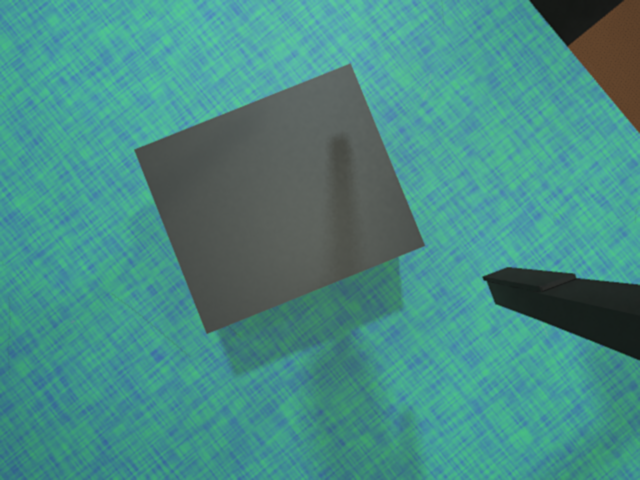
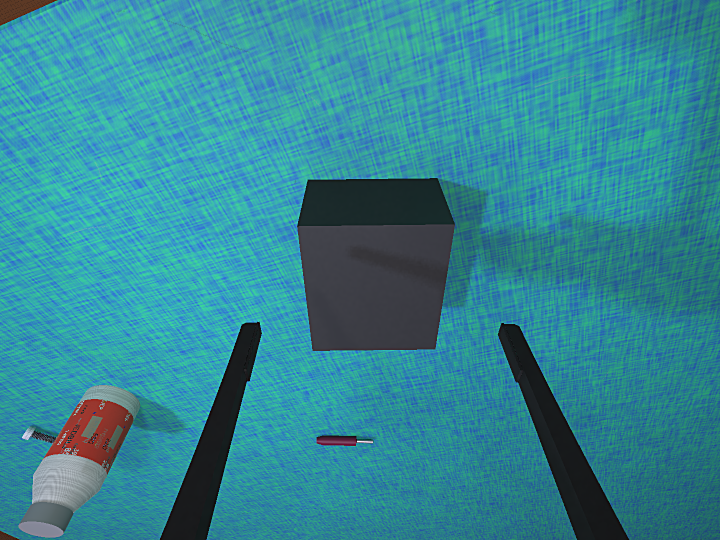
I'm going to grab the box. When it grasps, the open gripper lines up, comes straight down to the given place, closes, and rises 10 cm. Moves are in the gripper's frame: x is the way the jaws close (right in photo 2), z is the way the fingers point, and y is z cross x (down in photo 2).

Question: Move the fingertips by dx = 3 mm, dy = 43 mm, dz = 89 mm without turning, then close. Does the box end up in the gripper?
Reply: Yes

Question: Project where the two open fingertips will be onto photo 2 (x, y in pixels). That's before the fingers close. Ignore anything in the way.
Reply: (301, 271) and (447, 272)

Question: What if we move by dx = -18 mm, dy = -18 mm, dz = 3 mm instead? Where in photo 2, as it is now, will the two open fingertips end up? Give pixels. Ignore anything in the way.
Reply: (205, 284) and (459, 286)

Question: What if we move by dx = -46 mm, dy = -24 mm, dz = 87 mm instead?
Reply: (196, 170) and (372, 172)

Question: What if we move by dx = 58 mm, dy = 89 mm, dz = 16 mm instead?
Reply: (396, 421) and (560, 422)

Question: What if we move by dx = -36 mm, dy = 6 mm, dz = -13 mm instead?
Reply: (156, 364) and (406, 365)
